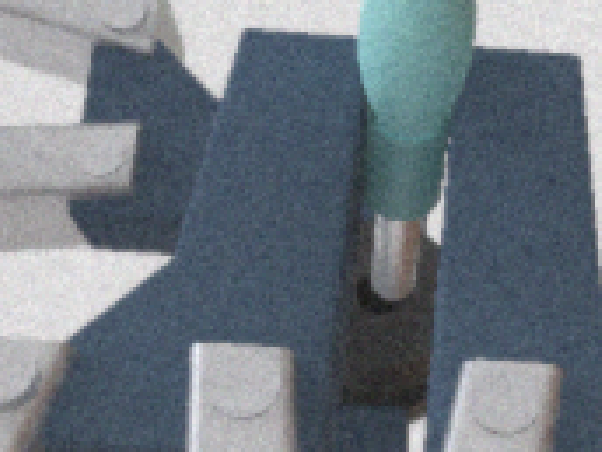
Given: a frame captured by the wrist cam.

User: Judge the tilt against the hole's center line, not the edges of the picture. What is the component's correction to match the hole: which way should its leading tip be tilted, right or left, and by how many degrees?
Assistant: Right, 3 degrees
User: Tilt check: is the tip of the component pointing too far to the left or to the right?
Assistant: left
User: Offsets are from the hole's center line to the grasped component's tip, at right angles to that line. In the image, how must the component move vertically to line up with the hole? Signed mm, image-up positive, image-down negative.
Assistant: +1.1 mm
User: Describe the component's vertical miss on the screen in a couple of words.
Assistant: Too far down
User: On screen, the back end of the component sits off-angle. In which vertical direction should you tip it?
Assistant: Down
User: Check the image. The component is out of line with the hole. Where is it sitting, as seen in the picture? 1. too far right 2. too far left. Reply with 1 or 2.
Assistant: 1
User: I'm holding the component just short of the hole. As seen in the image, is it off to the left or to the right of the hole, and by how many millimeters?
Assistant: To the right, 1.3 mm
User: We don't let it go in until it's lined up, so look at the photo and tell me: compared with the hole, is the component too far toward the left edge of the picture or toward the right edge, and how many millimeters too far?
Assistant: Toward the right edge, 1.3 mm
